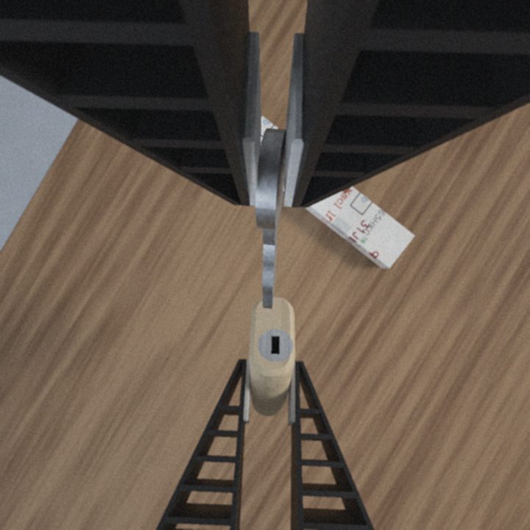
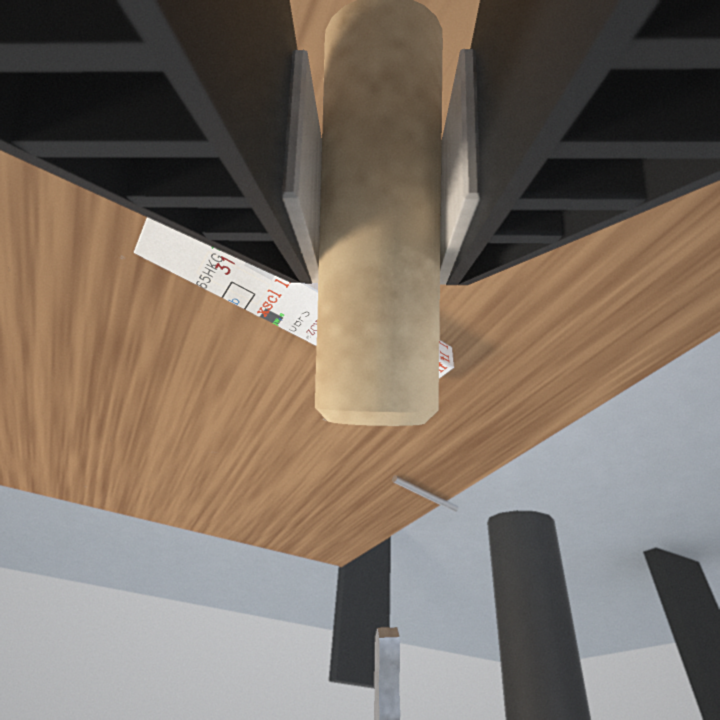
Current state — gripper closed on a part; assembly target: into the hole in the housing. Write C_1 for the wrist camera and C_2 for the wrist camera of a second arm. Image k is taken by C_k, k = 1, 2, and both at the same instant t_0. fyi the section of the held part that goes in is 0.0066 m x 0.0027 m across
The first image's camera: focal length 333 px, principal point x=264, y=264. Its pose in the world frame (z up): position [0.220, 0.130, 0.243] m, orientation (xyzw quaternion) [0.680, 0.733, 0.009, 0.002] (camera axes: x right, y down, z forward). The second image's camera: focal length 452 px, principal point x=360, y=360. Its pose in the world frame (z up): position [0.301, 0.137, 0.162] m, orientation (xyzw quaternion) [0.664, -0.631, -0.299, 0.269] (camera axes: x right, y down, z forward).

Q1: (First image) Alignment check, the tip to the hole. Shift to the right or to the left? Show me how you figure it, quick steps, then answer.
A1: Tip at x=267, y=305, hole at x=275, y=344
Gap along the axis ≈ 27.8 mm
Pushed straight in, it lands at x=266, y=347
Its miss has a component of 9.2 px to the left
Scale that way ≈ 2.84 px/mm
Offset = 9.2 / 2.84 = 3.2 mm
=> right

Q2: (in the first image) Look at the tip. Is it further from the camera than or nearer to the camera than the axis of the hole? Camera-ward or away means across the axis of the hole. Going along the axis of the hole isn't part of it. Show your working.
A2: The first image: tip at x=267, y=305, hole at x=275, y=344
The second image: tip at x=388, y=632, hole at x=368, y=419
Let g be the gap along the axis, d the offset away from the first image's camera, and s the offset to the right in the first image
s ≈ -3.2 mm
In the first image it looks 10.6 mm out along the axis: 0.43 g + 0.9 d + 0.03 s = 10.6
In the second image it looks 27.8 mm out along the axis: 1.0 g - 0.08 d = 27.8
Solving: g = 27.7 mm, d = -1.3 mm
=> nearer

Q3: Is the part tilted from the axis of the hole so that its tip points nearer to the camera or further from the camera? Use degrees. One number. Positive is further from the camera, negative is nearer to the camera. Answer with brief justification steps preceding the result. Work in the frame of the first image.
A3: If it were straight, the part would be seen about 32° from end-on
It's seen about 39° from end-on
Its back end leans 39 - 32 = 7° further from the camera, so its tip points nearer to the camera
=> -7

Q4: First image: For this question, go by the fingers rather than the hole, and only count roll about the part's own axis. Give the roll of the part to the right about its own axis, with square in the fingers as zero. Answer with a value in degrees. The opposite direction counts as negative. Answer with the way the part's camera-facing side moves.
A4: -6

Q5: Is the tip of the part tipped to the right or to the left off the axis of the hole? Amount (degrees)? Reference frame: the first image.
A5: 0°

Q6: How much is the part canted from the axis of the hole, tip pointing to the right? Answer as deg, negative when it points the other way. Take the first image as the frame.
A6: 0

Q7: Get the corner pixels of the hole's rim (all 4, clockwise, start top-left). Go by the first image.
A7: x=271, y=335, x=279, y=336, x=279, y=354, x=270, y=354

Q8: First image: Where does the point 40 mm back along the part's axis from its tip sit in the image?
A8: x=272, y=180

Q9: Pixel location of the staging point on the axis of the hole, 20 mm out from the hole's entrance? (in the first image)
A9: x=278, y=316

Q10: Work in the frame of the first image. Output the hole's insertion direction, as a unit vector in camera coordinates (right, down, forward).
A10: [-0.02, 0.62, 0.78]

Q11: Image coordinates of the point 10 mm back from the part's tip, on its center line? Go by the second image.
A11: x=387, y=703

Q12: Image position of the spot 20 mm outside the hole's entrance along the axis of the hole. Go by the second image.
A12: x=365, y=567

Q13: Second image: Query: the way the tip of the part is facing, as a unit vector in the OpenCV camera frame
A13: [0.01, -1.00, -0.08]

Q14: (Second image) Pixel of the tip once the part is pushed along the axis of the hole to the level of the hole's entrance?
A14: x=392, y=420

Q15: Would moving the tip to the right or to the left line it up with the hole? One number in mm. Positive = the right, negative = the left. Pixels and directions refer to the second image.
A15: -3.3

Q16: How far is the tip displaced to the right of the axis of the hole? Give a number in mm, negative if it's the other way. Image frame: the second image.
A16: 3.3
